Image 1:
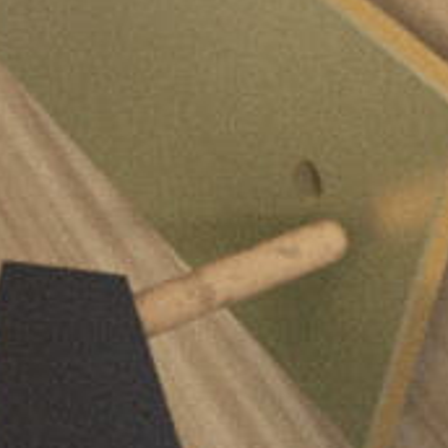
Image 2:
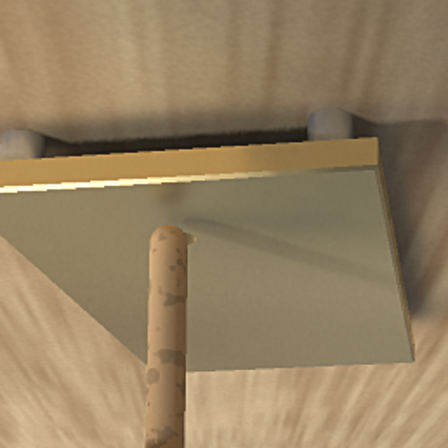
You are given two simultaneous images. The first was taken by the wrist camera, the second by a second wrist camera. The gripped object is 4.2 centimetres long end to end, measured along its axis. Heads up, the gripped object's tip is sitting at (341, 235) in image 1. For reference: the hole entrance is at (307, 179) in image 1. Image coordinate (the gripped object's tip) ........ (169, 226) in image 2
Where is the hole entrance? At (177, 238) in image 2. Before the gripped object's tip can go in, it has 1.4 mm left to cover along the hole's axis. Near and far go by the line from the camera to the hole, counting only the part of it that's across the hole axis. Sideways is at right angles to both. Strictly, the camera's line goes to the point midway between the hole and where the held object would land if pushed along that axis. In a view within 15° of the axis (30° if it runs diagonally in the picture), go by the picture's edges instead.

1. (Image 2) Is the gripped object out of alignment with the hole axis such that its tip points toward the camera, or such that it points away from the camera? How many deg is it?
0 degrees

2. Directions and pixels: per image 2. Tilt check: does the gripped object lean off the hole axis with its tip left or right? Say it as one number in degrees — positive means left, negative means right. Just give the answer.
0

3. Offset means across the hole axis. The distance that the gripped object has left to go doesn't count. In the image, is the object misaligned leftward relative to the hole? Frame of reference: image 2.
Yes

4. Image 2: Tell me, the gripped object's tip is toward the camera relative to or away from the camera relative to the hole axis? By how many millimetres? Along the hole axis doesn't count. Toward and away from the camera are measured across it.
toward, 7.1 mm
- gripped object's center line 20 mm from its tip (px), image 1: (174, 302)
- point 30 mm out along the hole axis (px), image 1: (54, 274)
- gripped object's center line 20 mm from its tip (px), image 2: (166, 399)
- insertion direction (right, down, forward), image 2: [-0.02, -0.98, 0.22]
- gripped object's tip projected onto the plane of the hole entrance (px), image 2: (169, 215)
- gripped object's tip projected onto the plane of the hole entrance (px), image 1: (352, 231)
